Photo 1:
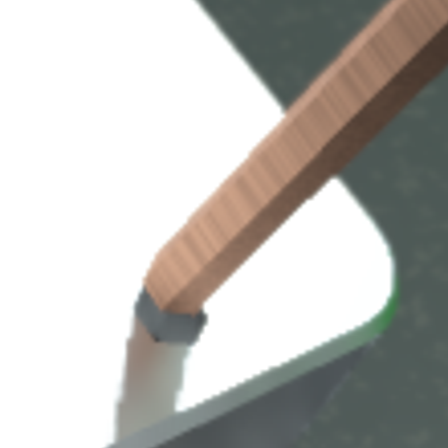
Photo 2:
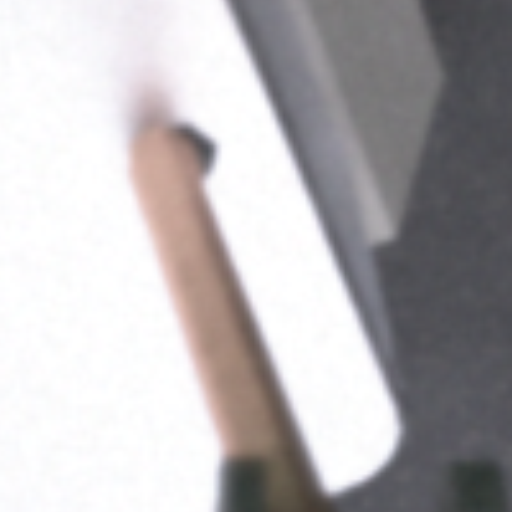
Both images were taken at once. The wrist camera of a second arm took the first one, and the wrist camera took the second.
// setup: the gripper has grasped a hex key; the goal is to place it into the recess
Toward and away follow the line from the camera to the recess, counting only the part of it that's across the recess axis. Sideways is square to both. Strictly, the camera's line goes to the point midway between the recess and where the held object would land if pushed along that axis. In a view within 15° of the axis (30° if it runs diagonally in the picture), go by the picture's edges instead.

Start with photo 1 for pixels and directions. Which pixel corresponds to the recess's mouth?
(171, 312)
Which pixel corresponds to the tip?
(171, 286)
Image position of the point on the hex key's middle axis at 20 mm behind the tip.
(305, 149)
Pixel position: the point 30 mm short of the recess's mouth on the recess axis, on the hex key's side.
(341, 48)
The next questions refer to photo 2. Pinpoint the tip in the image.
(155, 155)
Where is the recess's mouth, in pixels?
(182, 156)
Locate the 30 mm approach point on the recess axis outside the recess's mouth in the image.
(219, 438)
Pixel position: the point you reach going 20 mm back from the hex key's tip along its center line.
(215, 317)
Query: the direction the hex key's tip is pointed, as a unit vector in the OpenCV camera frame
[-0.24, -0.67, 0.70]
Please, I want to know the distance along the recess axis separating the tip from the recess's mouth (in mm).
0.5
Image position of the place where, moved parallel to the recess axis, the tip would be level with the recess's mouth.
(155, 151)
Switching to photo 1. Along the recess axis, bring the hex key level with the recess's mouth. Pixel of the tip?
(169, 290)
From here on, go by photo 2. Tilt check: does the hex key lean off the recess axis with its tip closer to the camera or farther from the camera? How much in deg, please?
2.7° farther
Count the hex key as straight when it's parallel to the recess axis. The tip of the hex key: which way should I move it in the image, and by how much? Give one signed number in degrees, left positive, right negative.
-7.9°
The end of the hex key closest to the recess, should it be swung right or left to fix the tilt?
It should be swung right.
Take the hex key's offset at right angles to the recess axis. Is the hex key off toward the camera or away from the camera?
toward the camera
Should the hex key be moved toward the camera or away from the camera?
away from the camera
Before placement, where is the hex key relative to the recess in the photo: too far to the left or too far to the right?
It's too far to the left.
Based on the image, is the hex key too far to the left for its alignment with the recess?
Yes
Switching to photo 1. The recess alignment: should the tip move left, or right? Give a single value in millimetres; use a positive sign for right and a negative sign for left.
1.0
